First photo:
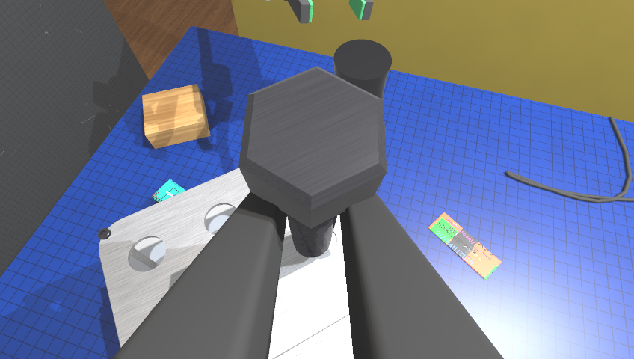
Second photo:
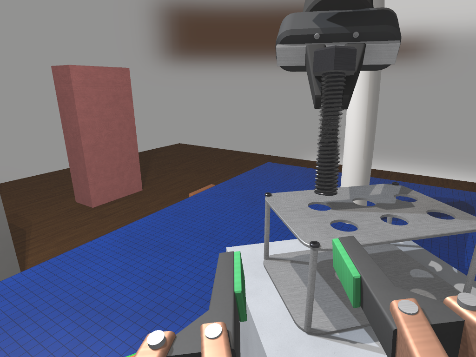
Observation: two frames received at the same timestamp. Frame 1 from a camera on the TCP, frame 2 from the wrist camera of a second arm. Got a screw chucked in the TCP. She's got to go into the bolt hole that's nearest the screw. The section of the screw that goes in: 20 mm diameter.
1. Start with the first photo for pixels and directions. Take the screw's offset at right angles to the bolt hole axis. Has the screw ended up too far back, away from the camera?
No
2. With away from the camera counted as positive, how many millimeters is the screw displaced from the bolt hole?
-3 mm
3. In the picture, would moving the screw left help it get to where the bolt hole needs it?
No
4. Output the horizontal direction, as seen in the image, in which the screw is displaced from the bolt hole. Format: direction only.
left
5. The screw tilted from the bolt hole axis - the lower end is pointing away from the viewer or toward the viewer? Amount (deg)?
7.4° away
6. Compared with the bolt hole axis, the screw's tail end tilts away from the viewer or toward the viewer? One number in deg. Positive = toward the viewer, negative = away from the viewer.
+7.4
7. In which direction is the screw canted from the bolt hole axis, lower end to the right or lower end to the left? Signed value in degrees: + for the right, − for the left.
-1.0
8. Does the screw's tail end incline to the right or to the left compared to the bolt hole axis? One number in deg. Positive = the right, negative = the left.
+1.0
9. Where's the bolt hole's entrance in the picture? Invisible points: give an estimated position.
(319, 241)
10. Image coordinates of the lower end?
(311, 239)
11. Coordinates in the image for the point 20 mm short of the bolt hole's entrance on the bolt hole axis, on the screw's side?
(319, 228)
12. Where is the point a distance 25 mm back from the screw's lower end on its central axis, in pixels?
(312, 228)
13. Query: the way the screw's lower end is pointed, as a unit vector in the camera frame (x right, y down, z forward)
[-0.02, 0.37, 0.93]
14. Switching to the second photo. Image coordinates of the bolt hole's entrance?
(319, 206)
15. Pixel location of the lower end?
(325, 193)
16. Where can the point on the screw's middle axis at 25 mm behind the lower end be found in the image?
(327, 164)
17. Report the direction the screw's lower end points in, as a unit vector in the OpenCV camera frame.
[-0.01, 0.98, 0.19]
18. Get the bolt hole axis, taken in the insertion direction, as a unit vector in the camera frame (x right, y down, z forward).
[0.00, 0.95, 0.31]
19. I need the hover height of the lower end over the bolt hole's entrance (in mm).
11
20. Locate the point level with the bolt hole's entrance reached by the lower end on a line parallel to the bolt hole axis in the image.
(324, 205)
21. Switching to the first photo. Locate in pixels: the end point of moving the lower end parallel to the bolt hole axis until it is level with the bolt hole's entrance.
(312, 246)
